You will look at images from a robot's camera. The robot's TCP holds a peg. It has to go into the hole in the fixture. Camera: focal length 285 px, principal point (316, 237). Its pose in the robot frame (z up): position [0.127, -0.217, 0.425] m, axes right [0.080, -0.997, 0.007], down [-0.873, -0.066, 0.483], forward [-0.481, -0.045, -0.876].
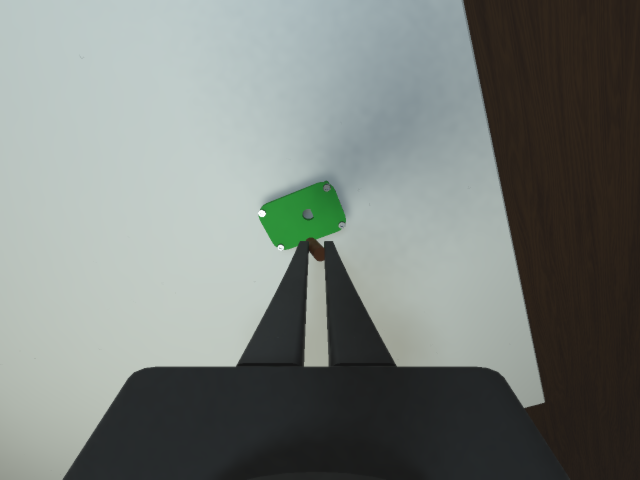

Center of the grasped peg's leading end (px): (310, 243)
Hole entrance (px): (308, 214)
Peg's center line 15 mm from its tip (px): (315, 248)
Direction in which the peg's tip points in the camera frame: [-0.24, -0.22, 0.94]
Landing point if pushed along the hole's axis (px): (311, 220)
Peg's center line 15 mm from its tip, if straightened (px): (310, 254)
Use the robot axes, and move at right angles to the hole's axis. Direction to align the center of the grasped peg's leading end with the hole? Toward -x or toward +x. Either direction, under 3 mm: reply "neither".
+x
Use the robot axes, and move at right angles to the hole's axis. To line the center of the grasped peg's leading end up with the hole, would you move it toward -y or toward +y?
+y
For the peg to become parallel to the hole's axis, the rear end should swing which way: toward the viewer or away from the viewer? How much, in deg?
16° away
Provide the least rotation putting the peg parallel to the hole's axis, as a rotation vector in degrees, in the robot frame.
[-12, -16, 0]
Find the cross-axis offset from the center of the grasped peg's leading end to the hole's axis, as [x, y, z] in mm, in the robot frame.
[5.0, 2.7, 0.0]
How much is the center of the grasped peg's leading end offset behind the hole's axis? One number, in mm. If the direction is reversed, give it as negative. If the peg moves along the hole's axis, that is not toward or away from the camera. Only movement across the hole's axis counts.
5.1
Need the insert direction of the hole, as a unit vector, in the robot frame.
[0.00, 0.00, -1.00]
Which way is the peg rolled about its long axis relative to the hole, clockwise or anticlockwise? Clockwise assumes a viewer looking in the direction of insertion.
Clockwise
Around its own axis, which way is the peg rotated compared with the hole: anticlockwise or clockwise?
Clockwise
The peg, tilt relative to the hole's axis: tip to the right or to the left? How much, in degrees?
13° left
